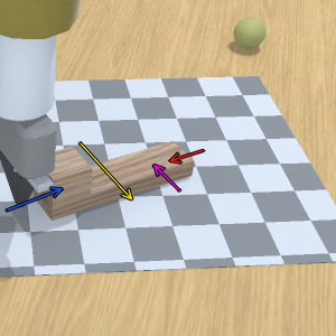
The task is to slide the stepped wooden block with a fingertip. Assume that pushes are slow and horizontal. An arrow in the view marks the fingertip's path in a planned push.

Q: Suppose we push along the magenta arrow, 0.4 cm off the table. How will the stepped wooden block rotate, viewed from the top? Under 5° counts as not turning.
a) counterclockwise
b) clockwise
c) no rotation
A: a
